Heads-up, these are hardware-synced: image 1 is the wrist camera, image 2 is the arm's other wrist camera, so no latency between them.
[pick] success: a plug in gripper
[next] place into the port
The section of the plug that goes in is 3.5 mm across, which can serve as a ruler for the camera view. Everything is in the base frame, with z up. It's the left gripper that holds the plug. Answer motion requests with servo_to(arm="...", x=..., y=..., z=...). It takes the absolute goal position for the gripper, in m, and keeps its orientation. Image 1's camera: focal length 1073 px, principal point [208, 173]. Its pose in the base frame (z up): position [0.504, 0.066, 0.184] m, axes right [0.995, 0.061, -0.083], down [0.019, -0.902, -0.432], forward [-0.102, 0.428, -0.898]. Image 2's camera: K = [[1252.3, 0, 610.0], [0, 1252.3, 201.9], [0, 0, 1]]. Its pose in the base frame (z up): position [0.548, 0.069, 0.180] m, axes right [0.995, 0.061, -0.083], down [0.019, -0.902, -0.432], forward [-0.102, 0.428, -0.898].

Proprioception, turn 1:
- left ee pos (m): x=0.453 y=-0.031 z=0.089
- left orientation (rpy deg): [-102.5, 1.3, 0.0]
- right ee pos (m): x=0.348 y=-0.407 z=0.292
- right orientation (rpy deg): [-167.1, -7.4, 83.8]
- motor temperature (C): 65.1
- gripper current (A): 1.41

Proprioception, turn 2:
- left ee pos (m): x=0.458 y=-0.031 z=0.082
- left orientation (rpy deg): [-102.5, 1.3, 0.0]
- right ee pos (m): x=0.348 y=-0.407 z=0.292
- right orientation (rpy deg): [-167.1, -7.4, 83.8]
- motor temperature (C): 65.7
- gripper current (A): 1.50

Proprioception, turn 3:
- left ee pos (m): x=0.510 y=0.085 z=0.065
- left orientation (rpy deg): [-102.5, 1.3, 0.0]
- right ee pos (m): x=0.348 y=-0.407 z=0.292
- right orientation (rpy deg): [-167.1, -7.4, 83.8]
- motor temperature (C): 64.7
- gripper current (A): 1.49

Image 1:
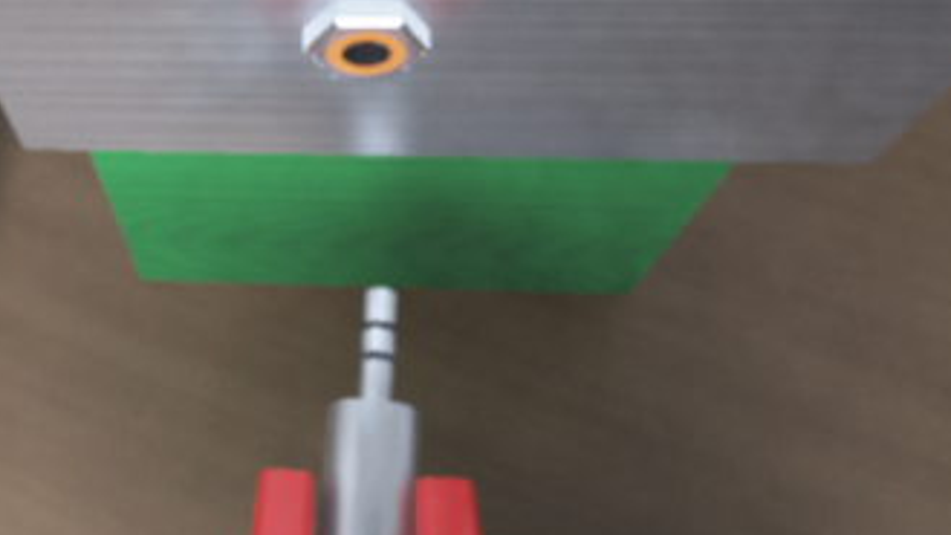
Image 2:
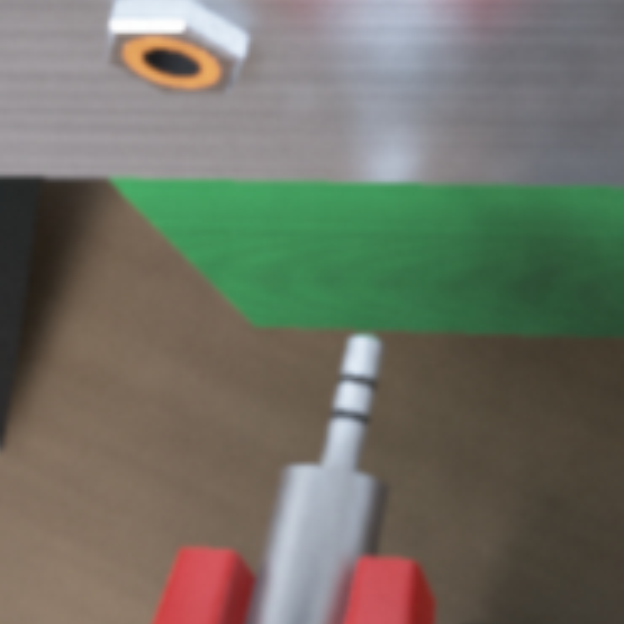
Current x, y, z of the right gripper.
x=0.348 y=-0.407 z=0.292
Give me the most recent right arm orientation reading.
[-167.1, -7.4, 83.8]
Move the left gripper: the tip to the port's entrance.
servo_to(arm="left", x=0.506, y=0.090, z=0.107)
